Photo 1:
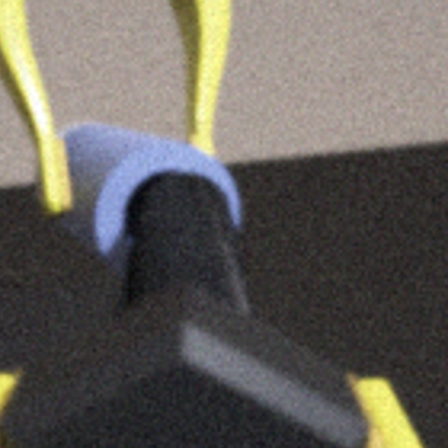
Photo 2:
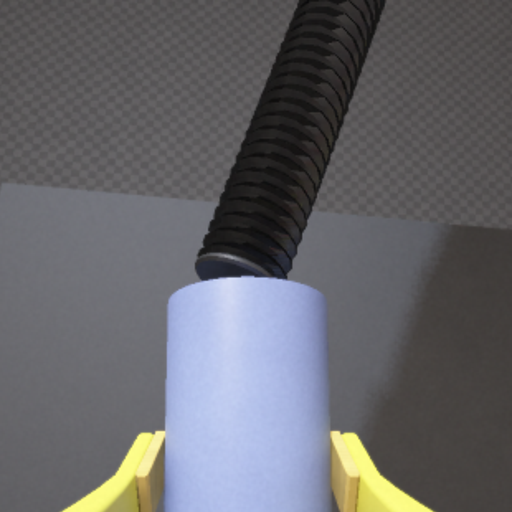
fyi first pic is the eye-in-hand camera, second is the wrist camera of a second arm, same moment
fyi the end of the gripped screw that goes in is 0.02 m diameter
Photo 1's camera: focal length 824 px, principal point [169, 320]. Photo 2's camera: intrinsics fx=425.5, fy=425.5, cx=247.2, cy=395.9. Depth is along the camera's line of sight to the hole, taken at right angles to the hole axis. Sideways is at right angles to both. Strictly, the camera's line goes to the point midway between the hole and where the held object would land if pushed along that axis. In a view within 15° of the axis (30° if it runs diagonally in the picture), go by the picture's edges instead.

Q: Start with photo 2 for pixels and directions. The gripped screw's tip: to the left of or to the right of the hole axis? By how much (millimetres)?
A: Left, 2.4 mm

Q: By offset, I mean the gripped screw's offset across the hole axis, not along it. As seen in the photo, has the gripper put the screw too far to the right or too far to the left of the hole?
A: It has put it too far to the left.

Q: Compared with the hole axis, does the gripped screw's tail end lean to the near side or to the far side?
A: Far side

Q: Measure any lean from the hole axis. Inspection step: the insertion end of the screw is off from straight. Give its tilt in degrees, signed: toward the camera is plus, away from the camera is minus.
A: 4°

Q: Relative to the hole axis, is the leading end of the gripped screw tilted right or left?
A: Left

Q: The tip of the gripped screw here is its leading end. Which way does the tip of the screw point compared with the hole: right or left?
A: Left
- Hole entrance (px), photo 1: [169, 218]
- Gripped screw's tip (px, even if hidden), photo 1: [186, 214]
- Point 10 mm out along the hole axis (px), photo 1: [184, 226]
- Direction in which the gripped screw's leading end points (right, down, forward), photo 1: [0.02, -0.35, 0.94]
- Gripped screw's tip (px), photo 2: [236, 285]
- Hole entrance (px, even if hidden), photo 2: [247, 307]
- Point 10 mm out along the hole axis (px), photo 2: [247, 262]
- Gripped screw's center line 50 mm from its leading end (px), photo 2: [308, 94]
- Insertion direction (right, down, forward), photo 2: [0.00, 0.99, -0.11]
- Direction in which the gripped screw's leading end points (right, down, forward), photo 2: [-0.33, 0.93, -0.17]
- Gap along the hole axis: 4.4 mm
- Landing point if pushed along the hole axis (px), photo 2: [236, 305]
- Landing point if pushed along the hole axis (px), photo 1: [179, 211]
